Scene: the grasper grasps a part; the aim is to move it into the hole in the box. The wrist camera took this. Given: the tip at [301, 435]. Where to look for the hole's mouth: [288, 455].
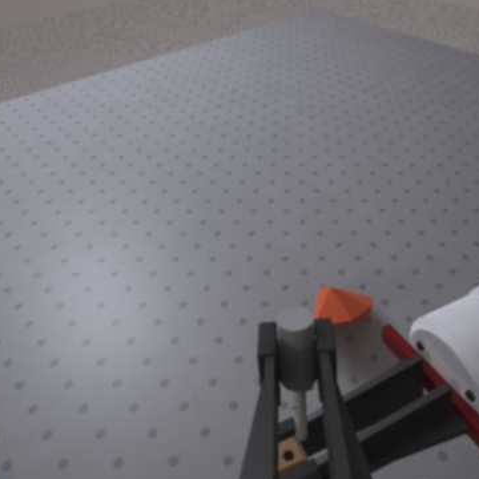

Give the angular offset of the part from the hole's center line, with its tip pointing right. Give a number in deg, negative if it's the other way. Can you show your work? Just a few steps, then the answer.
Tip at [301, 435]
50 mm back along its center line: [295, 333]
If it were straight, that would be at [295, 333]
The difference has a component of 0.0 px left
At about 2.85 px/mm, that's 0.0 / 2.85 = 0.0 mm
Its rear end leans asin(0.0 / 50) = 0° that way
=> 0

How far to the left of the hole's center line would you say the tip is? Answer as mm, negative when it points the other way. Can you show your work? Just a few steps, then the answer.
Tip at [301, 435], hole at [288, 455]
Gap along the axis ≈ 11.2 mm
Pushed straight in, it lands at [303, 455]
Its miss has a component of 14.7 px right
Scale that way ≈ 2.49 px/mm
Offset = 14.7 / 2.49 = 5.9 mm
=> -5.9

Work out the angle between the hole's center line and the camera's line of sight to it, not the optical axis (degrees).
37

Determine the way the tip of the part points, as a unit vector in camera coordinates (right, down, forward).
[0.04, 0.93, 0.37]

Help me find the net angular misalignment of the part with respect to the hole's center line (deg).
0
